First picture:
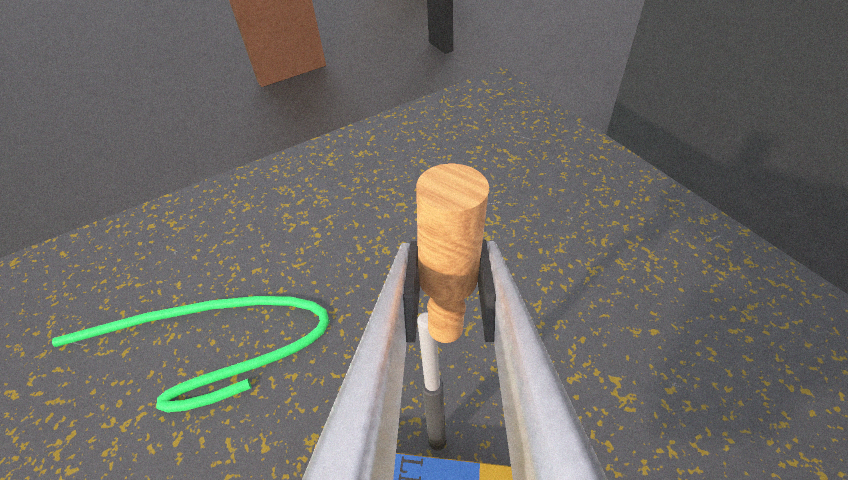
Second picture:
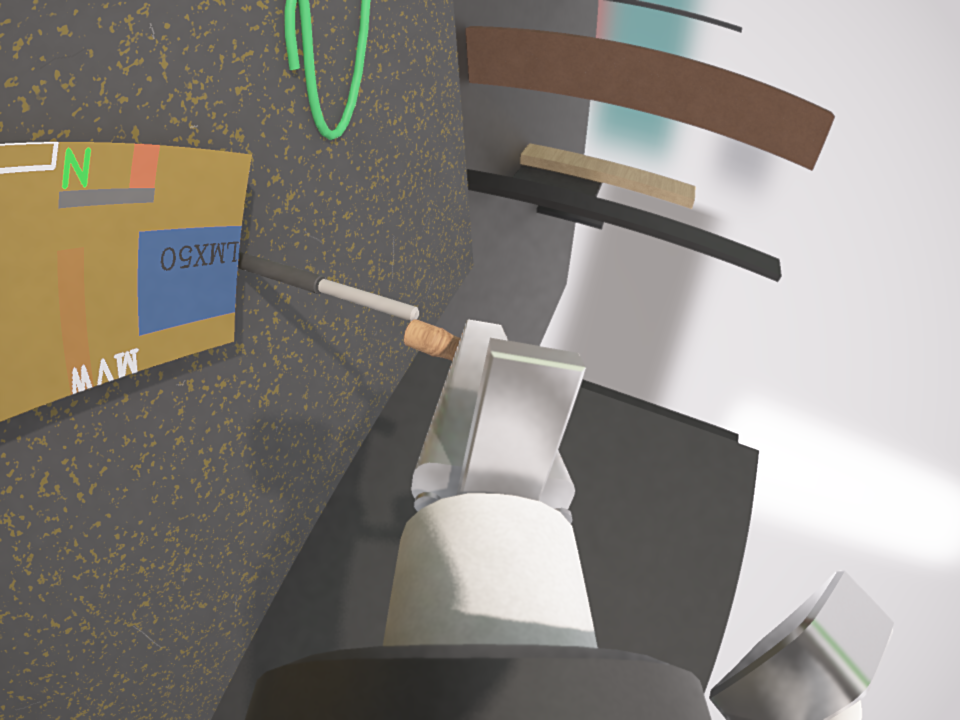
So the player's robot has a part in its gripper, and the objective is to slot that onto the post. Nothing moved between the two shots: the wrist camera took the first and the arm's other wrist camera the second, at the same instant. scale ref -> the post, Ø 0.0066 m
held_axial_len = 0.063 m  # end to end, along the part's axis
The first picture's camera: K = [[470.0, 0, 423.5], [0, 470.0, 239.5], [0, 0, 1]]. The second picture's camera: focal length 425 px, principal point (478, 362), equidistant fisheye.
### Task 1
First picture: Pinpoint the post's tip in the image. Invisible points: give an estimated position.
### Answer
(426, 318)
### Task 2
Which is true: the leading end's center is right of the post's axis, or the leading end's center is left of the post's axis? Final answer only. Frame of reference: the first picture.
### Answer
right
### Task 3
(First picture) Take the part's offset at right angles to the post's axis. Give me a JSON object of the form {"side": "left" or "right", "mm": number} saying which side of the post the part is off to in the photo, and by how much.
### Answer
{"side": "right", "mm": 6.3}
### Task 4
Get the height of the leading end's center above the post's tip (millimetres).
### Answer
0.4 mm
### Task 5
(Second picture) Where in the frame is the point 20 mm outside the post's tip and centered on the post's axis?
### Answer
(458, 328)
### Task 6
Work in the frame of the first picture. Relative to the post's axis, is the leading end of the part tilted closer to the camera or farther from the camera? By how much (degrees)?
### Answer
closer, 1 degree
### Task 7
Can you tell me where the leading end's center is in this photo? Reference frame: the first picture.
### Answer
(445, 328)
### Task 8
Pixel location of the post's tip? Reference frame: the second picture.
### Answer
(416, 315)
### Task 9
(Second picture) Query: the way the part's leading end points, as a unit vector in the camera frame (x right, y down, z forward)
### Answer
[-0.91, -0.35, 0.22]
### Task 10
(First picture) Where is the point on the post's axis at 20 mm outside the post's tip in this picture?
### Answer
(423, 284)
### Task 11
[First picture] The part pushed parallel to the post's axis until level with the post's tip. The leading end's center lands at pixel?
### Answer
(445, 328)
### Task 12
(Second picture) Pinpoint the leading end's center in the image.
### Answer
(410, 332)
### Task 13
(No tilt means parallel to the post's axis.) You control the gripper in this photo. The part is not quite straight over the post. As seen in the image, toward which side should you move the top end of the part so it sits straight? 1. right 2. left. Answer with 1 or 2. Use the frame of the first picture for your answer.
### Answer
2
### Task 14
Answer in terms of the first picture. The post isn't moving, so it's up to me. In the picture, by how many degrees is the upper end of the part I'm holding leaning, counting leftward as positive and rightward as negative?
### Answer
-3°
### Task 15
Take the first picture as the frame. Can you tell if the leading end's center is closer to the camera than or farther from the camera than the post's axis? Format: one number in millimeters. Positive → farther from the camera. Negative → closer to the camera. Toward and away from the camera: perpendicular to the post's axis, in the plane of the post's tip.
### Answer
-4.6
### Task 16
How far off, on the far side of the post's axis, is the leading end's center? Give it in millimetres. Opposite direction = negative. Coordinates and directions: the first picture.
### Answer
-4.6
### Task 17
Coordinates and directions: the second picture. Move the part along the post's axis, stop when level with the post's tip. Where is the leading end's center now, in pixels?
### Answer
(409, 331)
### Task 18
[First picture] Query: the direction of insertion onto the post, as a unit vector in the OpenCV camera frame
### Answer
[0.05, 0.66, 0.75]
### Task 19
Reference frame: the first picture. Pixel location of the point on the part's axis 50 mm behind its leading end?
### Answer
(450, 224)
